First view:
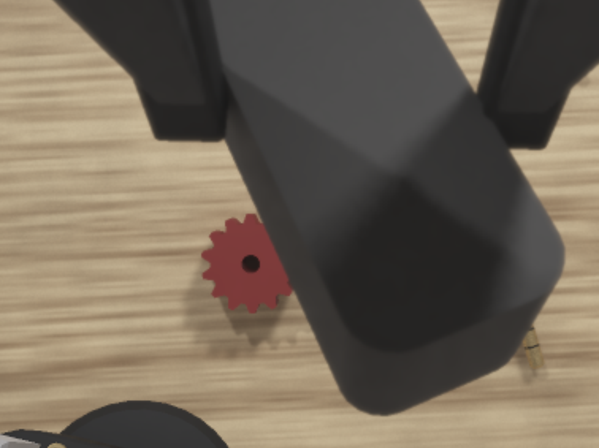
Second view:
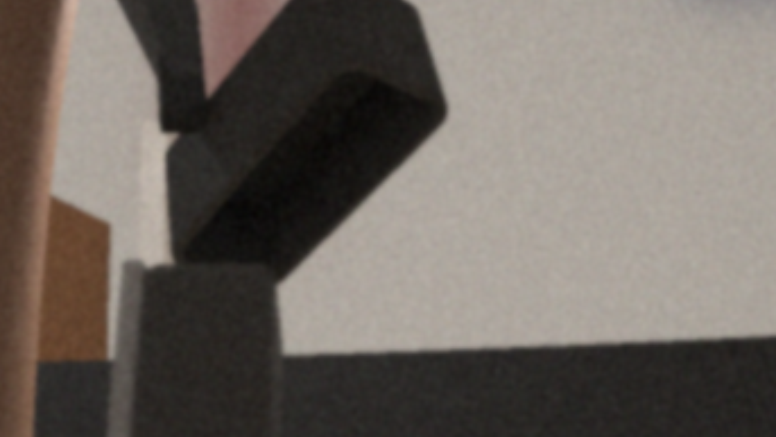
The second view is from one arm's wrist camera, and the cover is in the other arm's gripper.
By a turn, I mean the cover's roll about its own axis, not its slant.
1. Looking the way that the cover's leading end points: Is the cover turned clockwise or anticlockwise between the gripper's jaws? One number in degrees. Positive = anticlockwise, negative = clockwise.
25.5
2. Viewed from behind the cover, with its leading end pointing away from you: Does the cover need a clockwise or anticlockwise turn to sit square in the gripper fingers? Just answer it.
clockwise
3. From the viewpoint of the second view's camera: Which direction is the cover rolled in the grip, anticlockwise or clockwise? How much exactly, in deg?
clockwise, 25.5°
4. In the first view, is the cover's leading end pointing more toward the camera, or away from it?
away
